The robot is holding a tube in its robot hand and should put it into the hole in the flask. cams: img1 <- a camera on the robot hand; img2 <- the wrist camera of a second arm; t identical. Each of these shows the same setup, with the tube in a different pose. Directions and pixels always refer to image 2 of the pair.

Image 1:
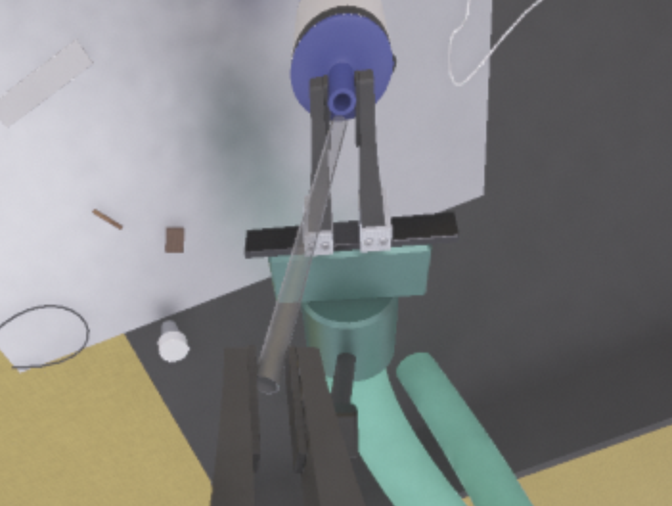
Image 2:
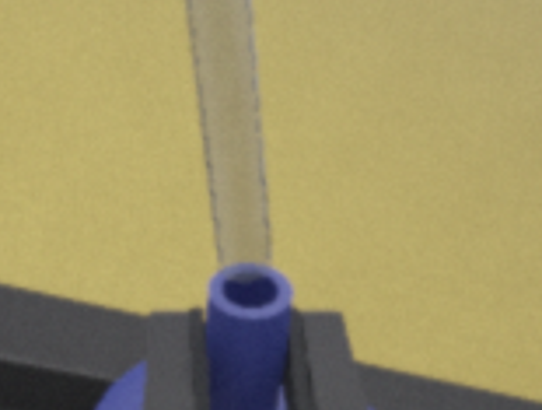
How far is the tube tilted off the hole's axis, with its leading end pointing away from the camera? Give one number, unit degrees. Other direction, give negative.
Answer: -0.2

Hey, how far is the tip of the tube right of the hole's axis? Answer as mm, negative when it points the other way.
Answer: -0.9

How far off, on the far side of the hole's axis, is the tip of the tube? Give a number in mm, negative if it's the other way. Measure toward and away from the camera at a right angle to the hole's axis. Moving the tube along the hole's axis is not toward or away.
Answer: -5.9

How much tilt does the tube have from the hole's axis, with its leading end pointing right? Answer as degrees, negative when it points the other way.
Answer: 8.3

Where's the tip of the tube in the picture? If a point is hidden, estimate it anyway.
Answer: x=245, y=264

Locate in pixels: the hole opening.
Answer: x=250, y=289

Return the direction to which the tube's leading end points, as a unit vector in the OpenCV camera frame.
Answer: [0.14, 0.75, 0.64]

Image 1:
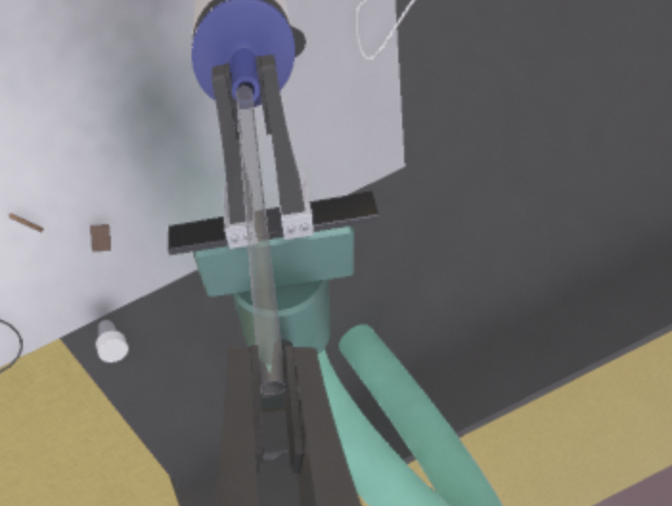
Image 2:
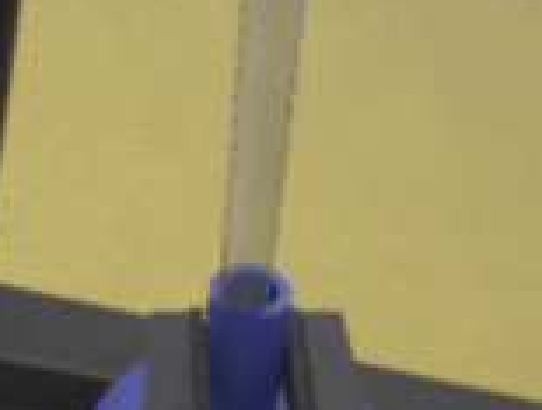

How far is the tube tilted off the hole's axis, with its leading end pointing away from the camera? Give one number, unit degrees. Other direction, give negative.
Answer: 3.1

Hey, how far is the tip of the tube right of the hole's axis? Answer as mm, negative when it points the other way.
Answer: -0.9

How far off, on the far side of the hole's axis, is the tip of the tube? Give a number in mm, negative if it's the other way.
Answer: -1.1

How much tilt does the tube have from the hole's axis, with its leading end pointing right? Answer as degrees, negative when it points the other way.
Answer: -0.8

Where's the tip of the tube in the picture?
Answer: x=244, y=292

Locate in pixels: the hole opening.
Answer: x=250, y=289

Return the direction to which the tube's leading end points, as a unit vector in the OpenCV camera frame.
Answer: [-0.01, 0.71, 0.71]

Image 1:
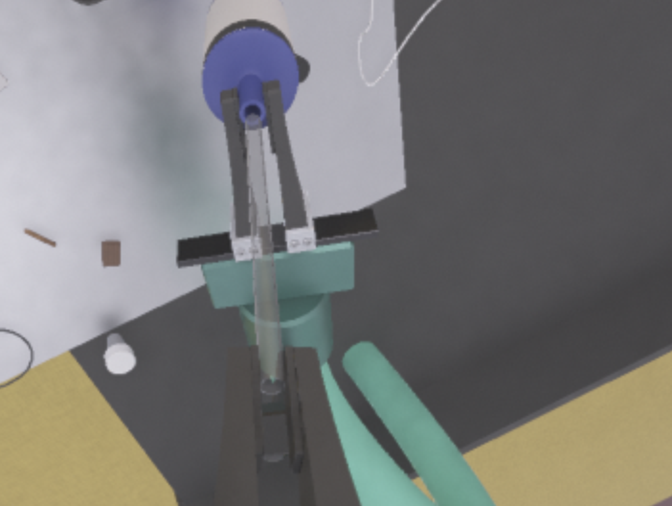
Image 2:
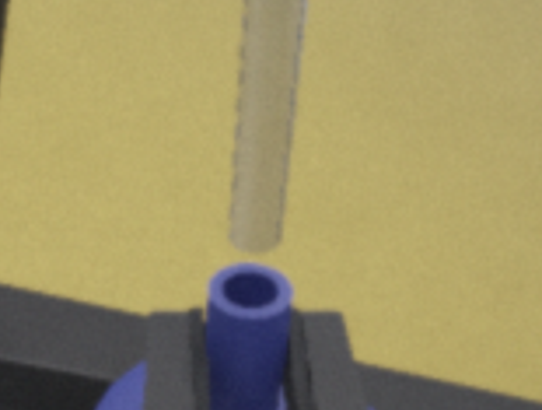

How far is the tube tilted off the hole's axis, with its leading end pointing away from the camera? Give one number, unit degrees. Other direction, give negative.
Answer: 0.0

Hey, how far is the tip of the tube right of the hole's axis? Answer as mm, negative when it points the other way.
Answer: 0.0

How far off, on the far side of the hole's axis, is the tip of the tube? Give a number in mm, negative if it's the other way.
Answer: 0.0

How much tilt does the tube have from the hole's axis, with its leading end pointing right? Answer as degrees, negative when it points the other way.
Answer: 0.0

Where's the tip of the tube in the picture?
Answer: x=254, y=237

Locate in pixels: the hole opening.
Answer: x=250, y=289

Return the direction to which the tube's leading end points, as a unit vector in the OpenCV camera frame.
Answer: [0.00, 0.74, 0.67]

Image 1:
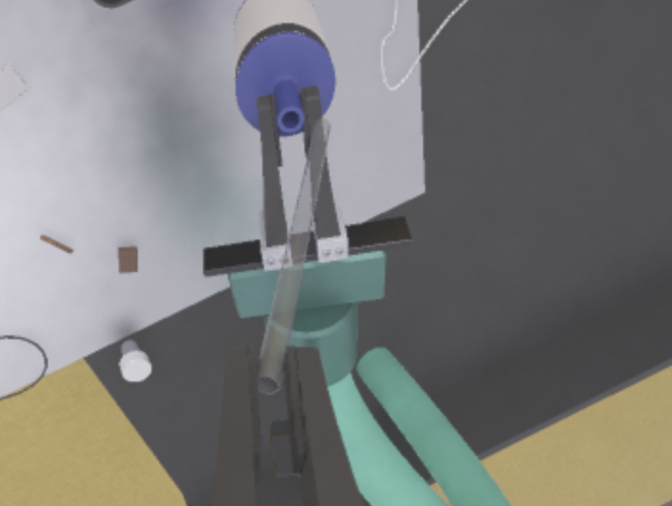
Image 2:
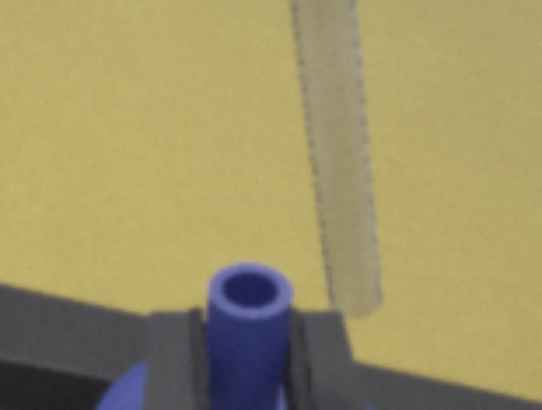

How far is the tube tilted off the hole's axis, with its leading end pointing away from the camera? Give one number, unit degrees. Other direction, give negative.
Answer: 0.0

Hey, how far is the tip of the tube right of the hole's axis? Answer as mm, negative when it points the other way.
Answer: 15.3

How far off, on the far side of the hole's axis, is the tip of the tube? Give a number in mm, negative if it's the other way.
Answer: -2.1

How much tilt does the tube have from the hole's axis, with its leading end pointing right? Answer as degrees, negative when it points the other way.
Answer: 12.5

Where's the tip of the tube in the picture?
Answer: x=355, y=301

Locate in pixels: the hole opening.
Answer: x=250, y=289

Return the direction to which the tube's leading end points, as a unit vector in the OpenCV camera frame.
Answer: [0.21, 0.76, 0.62]

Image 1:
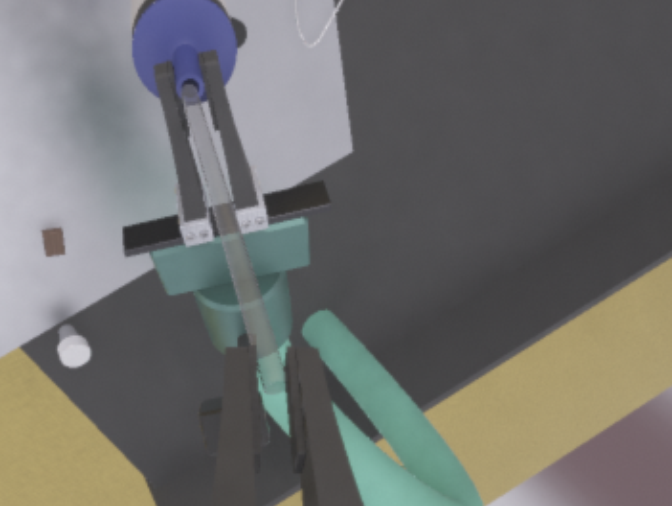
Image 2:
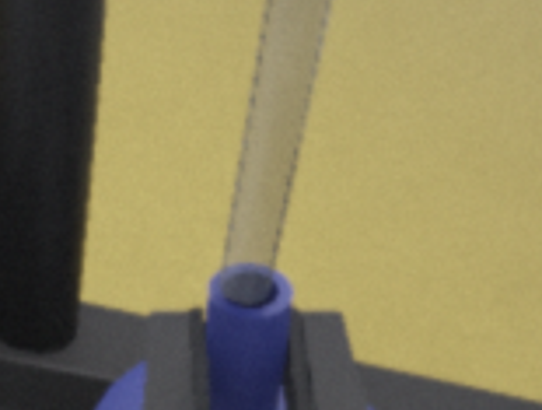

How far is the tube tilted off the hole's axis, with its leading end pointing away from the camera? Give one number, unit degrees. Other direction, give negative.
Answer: 3.2

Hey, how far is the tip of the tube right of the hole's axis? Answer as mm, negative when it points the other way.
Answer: -0.9

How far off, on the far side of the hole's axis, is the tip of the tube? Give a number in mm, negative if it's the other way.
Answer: -1.0

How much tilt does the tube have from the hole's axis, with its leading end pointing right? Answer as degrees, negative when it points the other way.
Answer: -4.6

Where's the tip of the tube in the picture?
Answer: x=244, y=285

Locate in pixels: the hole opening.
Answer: x=250, y=289

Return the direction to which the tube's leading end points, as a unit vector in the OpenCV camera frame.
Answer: [-0.07, 0.70, 0.71]

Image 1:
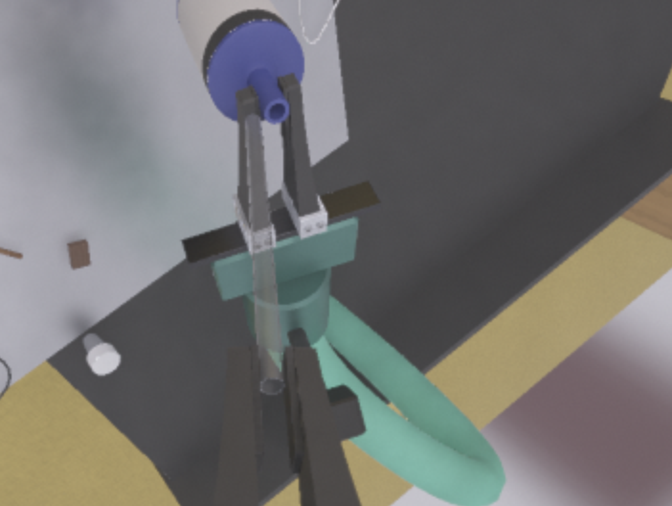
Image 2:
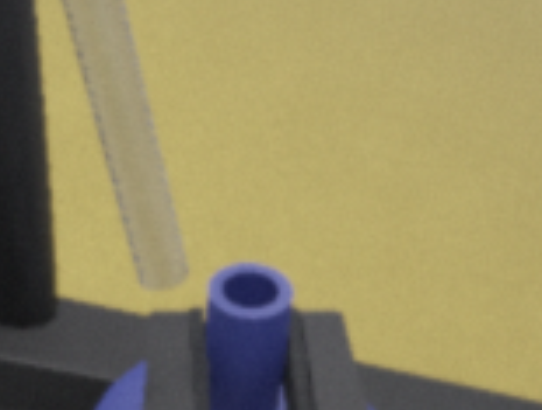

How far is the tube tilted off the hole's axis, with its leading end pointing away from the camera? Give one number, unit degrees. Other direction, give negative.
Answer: -7.1

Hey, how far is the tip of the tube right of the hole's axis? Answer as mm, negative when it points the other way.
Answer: -12.7

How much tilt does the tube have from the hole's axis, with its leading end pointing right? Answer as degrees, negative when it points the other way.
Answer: 13.4

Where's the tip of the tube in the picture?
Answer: x=164, y=276

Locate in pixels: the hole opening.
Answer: x=250, y=289

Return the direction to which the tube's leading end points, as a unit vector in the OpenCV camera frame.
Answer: [0.22, 0.81, 0.54]
